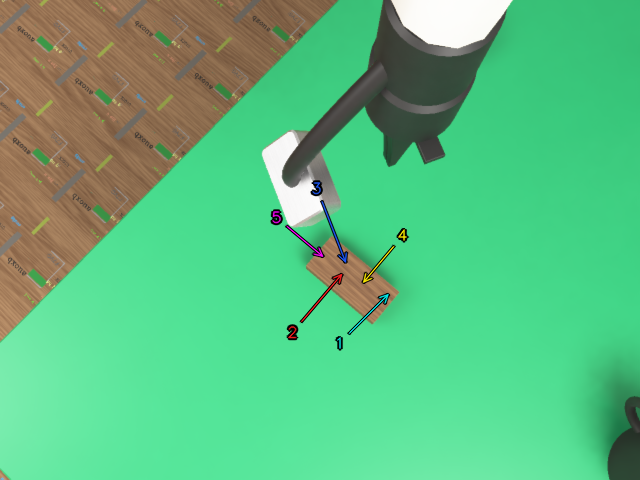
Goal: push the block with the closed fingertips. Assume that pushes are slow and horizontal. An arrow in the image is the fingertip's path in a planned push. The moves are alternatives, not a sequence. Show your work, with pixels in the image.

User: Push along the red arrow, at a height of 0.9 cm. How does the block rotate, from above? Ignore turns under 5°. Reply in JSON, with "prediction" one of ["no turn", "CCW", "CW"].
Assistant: Center of mass: [351, 280]
Path: [301, 321] to [341, 274]
Looking along the push, its line passes 1.2 cm left of the center of mass.
Pushing on the left turns it clockwise.
Answer: {"prediction": "CW"}

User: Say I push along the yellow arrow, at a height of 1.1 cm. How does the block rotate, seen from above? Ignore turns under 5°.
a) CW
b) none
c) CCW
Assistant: Center of mass: [351, 280]
Path: [393, 246] to [363, 281]
Looking along the push, its line passes 1.0 cm left of the center of mass.
Pushing on the left turns it clockwise.
Answer: a
